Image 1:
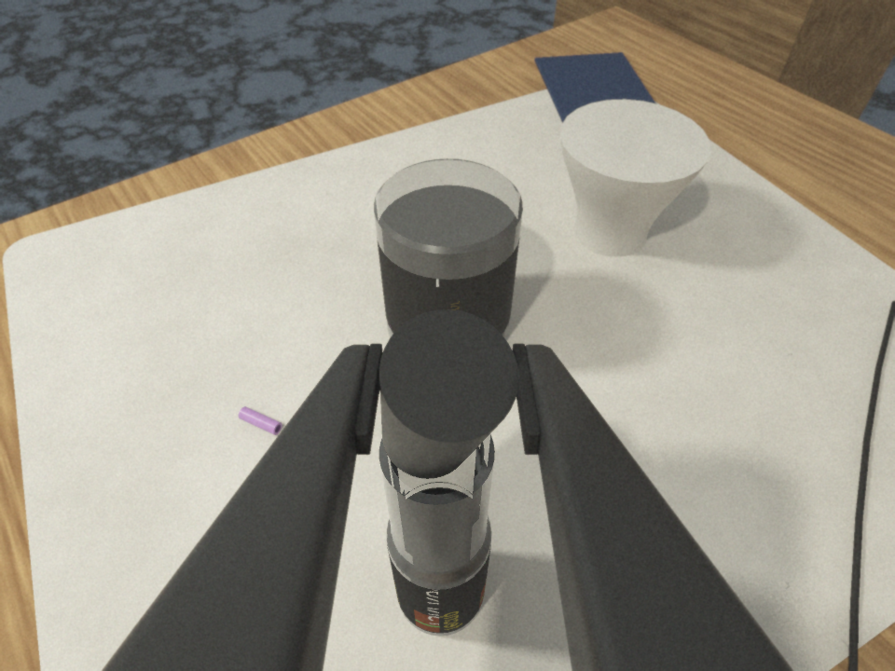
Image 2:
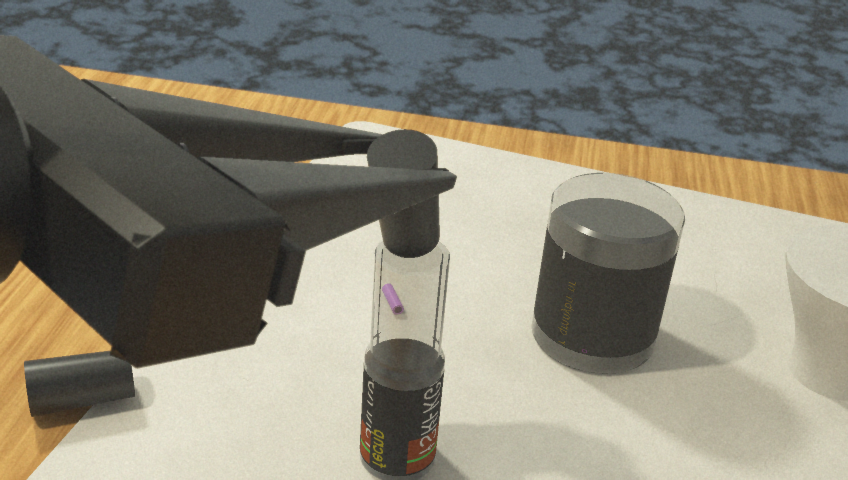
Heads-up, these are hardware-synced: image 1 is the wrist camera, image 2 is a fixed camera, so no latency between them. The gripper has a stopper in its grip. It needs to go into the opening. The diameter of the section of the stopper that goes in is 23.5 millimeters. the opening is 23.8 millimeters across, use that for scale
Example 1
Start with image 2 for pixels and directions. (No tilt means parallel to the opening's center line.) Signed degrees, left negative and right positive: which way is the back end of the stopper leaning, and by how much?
-7°

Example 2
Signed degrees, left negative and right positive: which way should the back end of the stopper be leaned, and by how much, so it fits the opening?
+7°

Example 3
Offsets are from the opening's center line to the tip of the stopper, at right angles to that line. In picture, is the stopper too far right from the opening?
No

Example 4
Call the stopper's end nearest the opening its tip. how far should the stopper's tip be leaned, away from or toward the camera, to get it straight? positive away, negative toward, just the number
-17°

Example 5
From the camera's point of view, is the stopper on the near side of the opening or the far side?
The far side.

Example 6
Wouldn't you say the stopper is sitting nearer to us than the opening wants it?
No

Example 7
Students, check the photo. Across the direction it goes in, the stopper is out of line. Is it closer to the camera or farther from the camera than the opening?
Farther
